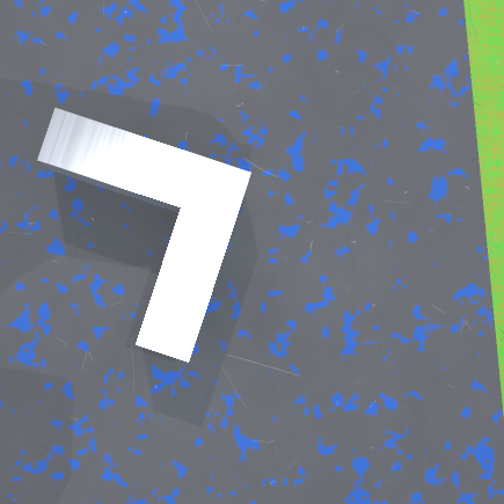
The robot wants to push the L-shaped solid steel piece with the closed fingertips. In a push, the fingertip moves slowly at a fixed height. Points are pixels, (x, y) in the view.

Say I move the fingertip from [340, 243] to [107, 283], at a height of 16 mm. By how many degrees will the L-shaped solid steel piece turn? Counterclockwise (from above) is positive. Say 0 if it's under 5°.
-41
